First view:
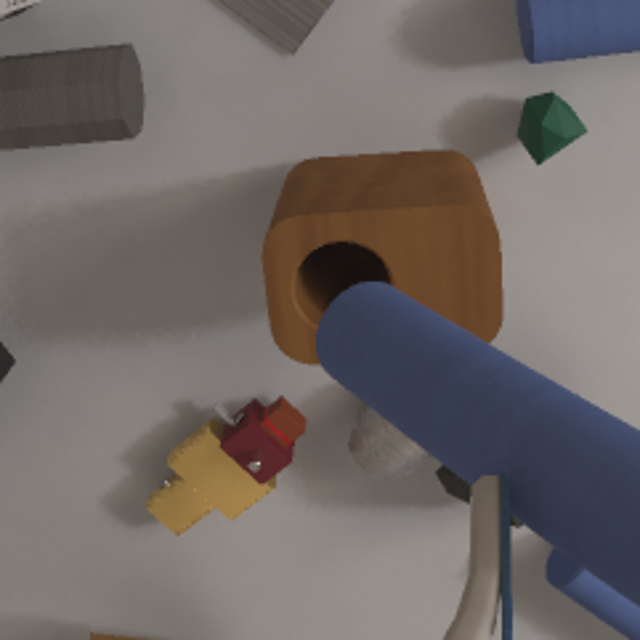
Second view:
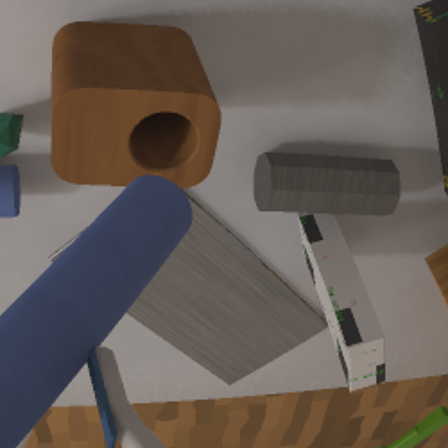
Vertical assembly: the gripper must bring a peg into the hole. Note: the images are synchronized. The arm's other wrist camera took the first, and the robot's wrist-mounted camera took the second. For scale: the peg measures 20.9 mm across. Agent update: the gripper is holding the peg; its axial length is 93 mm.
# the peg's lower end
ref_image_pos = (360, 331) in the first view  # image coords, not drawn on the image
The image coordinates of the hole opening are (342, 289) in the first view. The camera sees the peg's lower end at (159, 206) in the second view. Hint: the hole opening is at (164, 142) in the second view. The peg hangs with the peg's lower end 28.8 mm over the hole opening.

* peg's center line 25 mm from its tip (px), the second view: (118, 254)
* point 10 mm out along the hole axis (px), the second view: (168, 161)
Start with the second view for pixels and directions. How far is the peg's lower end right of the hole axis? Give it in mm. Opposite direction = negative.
-5.3
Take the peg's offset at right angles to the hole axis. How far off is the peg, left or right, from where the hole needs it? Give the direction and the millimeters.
5.3 mm left
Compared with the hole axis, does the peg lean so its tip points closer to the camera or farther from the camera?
farther
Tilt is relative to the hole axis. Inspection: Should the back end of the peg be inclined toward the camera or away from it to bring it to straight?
The back end should be inclined 13° away from the camera.
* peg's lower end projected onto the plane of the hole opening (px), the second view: (148, 148)
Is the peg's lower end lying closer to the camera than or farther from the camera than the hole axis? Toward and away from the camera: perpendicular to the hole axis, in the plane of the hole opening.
farther
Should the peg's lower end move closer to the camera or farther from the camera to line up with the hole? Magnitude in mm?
1.1 mm closer
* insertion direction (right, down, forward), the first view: [-0.11, -0.27, 0.96]
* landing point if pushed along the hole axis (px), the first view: (363, 276)
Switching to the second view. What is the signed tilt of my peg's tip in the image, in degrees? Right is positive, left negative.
29°
